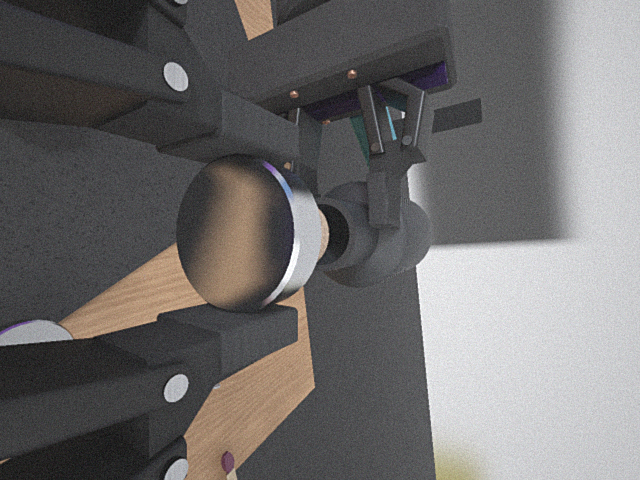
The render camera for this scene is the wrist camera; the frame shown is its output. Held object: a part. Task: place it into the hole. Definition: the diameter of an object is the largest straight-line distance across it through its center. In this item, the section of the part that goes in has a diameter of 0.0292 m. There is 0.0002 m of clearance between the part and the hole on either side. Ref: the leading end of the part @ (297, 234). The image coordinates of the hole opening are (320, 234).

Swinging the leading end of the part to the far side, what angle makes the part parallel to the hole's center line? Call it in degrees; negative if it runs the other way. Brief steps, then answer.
Leading end at (297, 234)
30 mm back along its center line: (241, 233)
If it were straight, that would be at (239, 234)
The difference has a component of 2.4 px to the near side
At about 2.84 px/mm, that's 2.4 / 2.84 = 0.8 mm
Its back end leans asin(0.8 / 30) = 2° that way, so its leading end points to the far side
Final answer: -2
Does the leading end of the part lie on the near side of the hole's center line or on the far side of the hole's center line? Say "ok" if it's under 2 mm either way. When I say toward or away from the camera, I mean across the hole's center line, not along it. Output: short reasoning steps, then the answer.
Leading end at (297, 234), hole at (320, 234)
Gap along the axis ≈ 39.2 mm
Pushed straight in, it lands at (342, 234)
Its miss has a component of 21.7 px to the near side
Scale that way ≈ 1.91 px/mm
Offset = 21.7 / 1.91 = 11.4 mm
Final answer: near side
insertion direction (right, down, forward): [0.48, -0.01, 0.88]
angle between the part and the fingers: 7°
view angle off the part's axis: 30°
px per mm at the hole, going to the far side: 1.8
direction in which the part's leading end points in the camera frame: [0.46, 0.00, 0.89]
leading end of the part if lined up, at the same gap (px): (271, 234)
